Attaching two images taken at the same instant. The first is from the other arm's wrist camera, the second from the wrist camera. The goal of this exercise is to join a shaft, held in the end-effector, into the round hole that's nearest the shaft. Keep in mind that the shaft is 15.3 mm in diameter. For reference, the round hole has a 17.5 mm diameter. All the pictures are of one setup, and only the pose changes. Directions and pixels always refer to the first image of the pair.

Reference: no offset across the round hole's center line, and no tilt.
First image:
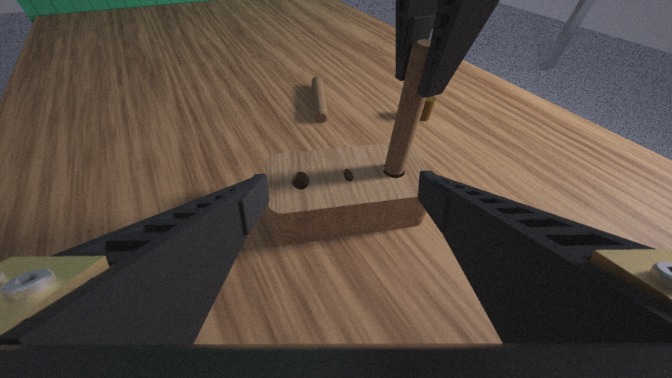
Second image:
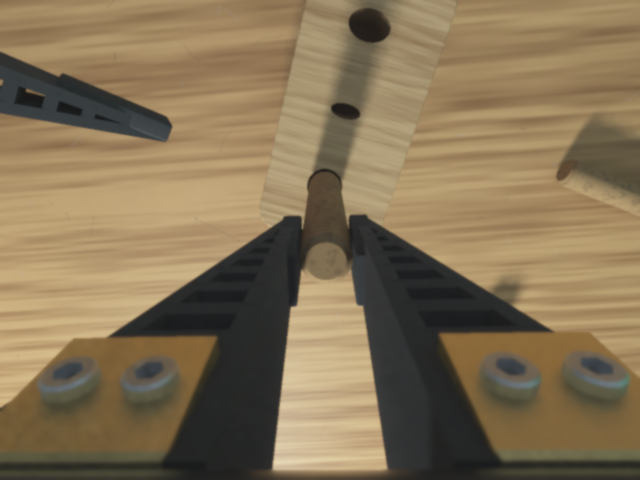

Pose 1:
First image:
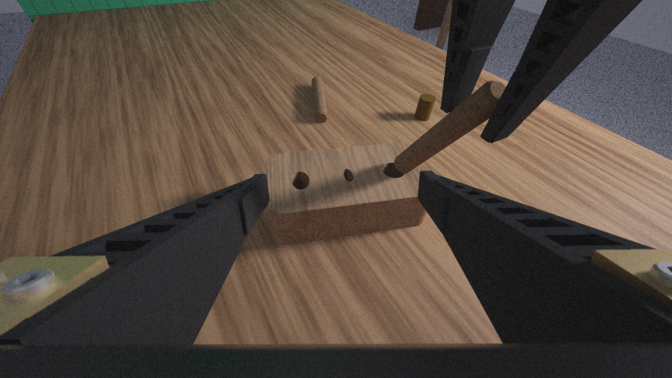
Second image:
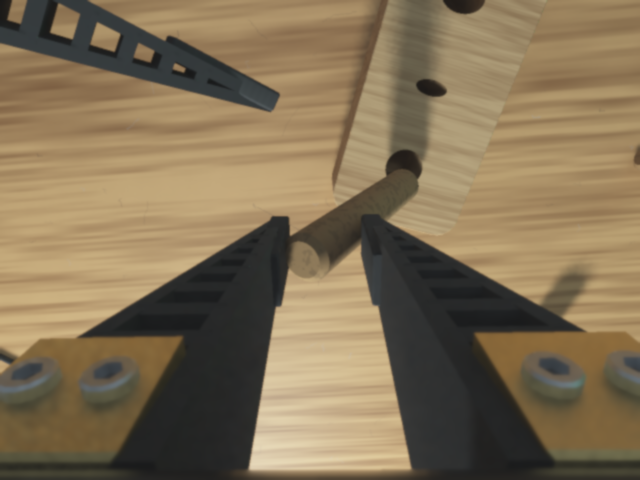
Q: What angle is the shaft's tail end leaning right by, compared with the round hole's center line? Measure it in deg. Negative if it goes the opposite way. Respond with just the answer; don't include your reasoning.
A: 21
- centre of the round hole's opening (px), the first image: (393, 170)
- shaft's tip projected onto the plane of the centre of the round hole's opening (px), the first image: (401, 167)

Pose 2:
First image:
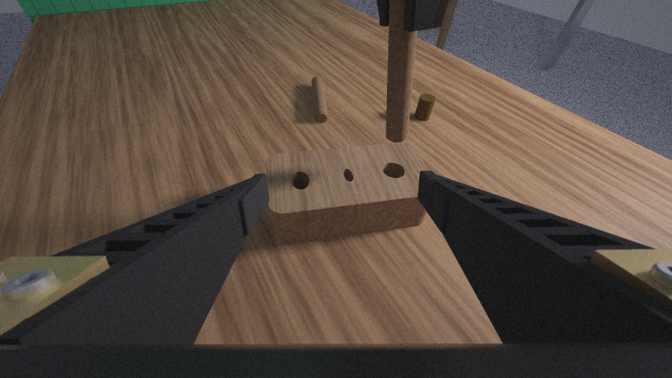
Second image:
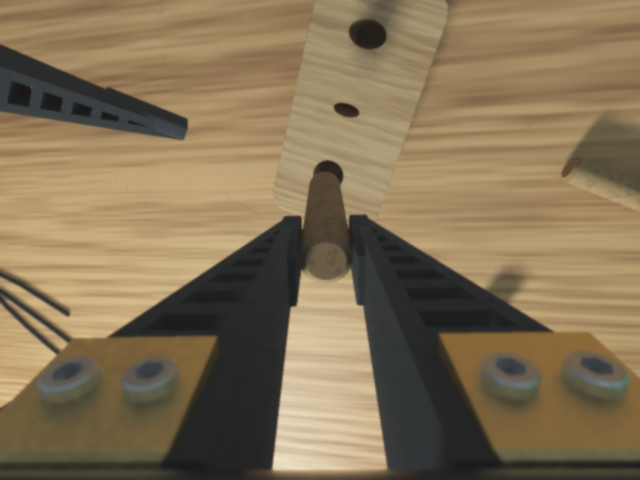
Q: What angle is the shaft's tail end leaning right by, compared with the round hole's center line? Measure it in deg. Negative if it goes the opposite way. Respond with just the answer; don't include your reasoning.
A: -9
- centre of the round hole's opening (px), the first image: (393, 170)
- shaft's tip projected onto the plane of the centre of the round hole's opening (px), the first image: (389, 168)
